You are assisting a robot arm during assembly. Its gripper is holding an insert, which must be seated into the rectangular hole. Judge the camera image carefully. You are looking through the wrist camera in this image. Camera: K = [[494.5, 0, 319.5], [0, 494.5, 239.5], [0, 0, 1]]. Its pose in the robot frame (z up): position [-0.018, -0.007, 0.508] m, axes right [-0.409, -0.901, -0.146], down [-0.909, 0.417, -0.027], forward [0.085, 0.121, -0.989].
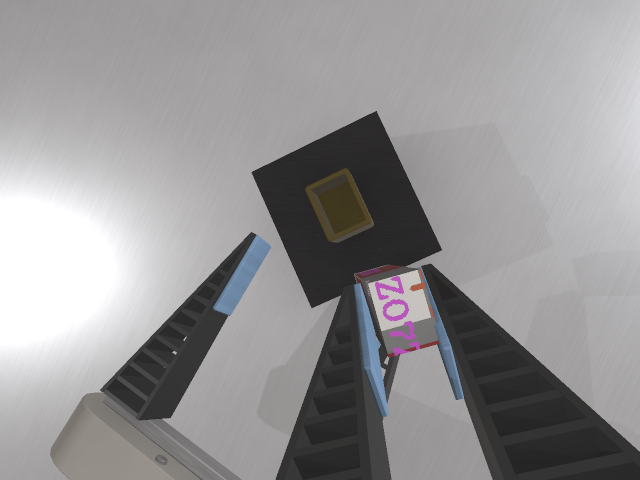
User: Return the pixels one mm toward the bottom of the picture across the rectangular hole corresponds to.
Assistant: 2.4

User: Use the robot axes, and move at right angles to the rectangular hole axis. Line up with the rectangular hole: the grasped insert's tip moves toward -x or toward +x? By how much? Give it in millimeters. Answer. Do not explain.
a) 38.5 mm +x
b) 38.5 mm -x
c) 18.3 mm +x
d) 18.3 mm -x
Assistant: a

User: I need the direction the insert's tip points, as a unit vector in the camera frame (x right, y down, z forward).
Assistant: [0.02, 0.03, 1.00]

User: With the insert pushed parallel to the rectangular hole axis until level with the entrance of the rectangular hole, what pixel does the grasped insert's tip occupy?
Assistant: [378, 290]

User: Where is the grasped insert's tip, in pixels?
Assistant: [377, 292]

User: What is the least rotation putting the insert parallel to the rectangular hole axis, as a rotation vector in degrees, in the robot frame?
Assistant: [-7, 3, 0]

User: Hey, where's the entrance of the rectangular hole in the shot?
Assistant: [338, 204]

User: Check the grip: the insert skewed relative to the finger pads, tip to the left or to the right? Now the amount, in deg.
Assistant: Left, 7 deg

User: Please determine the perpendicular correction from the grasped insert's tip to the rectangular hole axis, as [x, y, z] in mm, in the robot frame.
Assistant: [38.5, 0.5, 0.0]

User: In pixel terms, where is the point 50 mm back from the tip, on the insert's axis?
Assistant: [395, 306]

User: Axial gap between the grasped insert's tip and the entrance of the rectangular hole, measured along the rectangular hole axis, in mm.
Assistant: Hard to tell from nearly end-on: roughly 0 to 19 mm. A side view would help.

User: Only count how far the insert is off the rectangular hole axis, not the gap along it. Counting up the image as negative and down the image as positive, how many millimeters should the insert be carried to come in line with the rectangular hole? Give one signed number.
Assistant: -34.8 mm

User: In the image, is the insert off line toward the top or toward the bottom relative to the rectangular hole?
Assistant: Toward the bottom

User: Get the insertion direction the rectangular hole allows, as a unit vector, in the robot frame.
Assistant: [0.00, 0.00, -1.00]

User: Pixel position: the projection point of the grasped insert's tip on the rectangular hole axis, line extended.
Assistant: [334, 201]

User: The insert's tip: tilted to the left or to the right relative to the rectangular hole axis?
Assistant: Left

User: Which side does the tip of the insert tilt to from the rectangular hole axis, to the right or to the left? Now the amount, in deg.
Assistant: Left, 7 deg

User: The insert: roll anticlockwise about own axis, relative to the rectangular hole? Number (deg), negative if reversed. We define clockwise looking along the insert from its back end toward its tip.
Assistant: -9

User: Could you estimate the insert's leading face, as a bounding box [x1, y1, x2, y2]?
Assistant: [354, 264, 401, 321]
